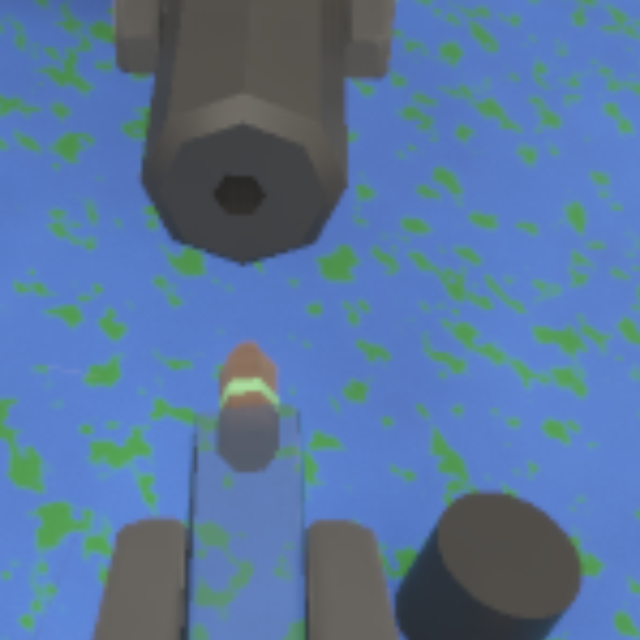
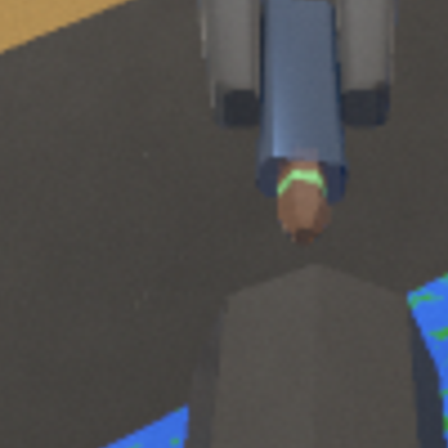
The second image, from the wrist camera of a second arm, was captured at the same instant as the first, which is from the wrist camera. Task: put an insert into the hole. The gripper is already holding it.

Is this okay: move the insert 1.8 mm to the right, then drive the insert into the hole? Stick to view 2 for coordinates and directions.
Not yet. Tilt the insert's back end 4.7° further from the camera, pivoting on its tip. Turn it 7.9° clockwise, as seen from its back end. Then make that move, and slide it straight in.
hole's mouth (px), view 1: [239, 194]
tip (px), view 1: [248, 350]
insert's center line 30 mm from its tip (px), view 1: [246, 585]
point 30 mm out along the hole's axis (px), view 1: [226, 393]
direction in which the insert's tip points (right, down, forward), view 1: [0.00, -0.61, 0.79]
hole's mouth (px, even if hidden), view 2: [320, 361]
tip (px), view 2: [304, 236]
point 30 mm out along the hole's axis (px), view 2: [322, 211]
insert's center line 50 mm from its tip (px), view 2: [298, 23]
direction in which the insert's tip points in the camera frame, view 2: [0.02, 0.63, -0.78]
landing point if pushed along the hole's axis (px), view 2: [300, 361]
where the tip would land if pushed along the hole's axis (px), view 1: [256, 194]
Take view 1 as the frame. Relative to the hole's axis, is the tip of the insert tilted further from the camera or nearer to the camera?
further
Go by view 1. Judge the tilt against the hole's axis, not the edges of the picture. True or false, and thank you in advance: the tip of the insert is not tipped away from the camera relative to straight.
False
